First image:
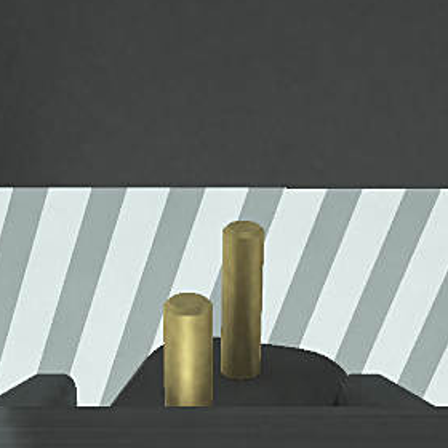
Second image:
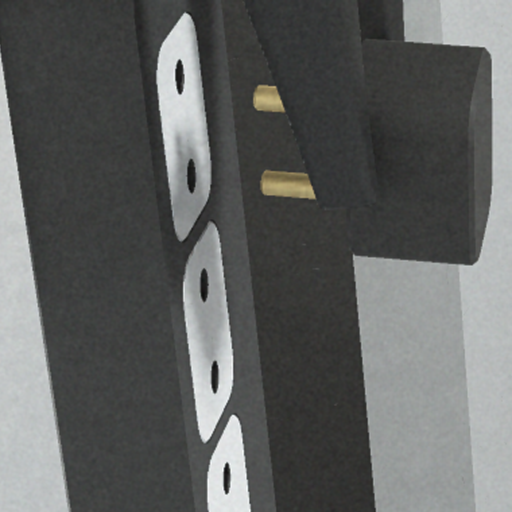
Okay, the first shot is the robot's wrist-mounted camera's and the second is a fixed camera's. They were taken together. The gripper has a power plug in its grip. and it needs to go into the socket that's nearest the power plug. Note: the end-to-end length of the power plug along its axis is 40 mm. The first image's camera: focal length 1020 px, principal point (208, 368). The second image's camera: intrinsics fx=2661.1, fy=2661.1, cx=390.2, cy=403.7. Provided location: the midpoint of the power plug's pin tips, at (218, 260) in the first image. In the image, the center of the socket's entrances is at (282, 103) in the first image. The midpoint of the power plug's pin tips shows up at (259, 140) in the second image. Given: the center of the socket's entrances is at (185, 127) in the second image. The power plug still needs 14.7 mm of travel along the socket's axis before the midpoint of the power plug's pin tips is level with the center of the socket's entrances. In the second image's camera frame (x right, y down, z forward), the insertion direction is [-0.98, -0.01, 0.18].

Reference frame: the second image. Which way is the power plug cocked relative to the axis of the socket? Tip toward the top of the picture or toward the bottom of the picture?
Up

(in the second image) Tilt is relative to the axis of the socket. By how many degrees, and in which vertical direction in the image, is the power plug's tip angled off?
5° up

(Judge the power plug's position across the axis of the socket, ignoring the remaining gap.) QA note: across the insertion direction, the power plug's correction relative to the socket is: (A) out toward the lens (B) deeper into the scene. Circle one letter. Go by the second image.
B

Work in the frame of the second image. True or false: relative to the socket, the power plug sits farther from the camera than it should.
False

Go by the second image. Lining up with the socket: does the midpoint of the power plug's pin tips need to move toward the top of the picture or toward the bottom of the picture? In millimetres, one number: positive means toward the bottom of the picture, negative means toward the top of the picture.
-3

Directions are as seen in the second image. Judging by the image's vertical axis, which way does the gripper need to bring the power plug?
Up

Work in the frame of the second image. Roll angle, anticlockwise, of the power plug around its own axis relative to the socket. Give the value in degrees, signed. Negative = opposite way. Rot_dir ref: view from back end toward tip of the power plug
16

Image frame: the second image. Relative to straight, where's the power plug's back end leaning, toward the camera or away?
It's leaning away from the camera.

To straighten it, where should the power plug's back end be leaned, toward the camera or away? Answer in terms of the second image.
It should be leaned toward the camera.

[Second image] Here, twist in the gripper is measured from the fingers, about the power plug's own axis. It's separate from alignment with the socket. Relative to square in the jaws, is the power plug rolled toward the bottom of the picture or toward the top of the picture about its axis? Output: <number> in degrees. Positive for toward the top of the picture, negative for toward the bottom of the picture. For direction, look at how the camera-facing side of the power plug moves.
-17

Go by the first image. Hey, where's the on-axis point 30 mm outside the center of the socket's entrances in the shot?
(273, 408)

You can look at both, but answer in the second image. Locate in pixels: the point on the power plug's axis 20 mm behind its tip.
(370, 149)

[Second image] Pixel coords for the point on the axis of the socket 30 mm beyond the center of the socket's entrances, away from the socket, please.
(349, 125)

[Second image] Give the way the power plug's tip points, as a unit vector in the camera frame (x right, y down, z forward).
[-0.99, -0.09, 0.14]

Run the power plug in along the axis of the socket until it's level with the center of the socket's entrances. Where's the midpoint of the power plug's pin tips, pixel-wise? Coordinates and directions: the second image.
(178, 141)

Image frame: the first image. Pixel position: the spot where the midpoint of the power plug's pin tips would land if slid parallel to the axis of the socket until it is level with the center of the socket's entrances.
(219, 101)

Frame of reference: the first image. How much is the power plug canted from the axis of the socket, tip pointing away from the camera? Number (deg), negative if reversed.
-5

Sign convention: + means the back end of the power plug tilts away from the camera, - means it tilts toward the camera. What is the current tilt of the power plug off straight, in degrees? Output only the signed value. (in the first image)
+5
